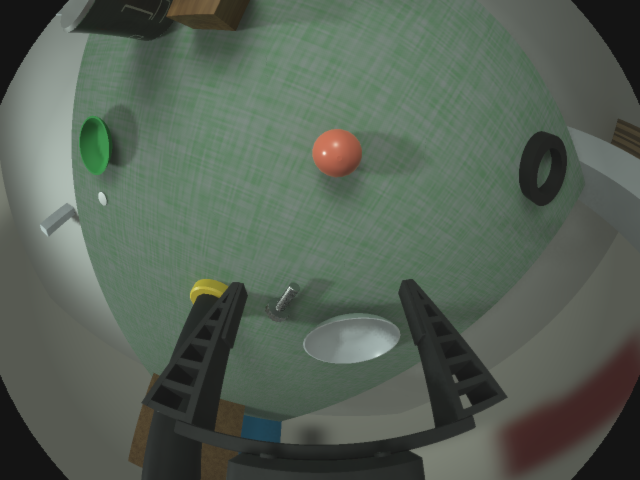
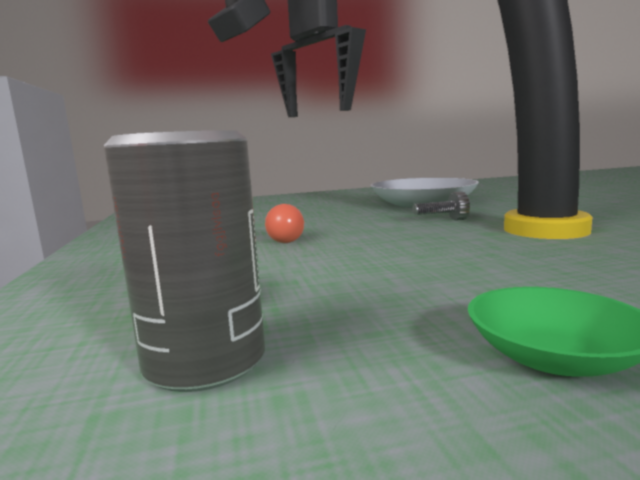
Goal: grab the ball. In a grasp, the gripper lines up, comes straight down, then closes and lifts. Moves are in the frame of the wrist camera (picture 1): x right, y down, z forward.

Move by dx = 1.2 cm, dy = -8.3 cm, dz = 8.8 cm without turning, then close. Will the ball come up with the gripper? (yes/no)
no

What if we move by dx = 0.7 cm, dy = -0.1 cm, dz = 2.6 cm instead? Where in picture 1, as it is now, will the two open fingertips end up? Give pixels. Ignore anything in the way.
(269, 279) and (395, 276)

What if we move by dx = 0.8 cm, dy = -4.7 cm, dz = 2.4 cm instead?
(269, 209) and (398, 207)

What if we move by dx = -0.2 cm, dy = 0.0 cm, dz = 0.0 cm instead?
(242, 288) and (396, 286)

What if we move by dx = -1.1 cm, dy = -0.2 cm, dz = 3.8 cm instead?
(249, 274) and (367, 273)

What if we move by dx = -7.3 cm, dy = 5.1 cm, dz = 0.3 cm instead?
(163, 346) and (272, 364)

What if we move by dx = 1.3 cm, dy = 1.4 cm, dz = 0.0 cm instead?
(269, 313) and (418, 308)

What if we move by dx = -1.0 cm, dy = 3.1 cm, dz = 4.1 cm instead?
(253, 315) and (365, 315)

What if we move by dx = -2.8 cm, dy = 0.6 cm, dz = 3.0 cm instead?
(224, 285) and (343, 286)
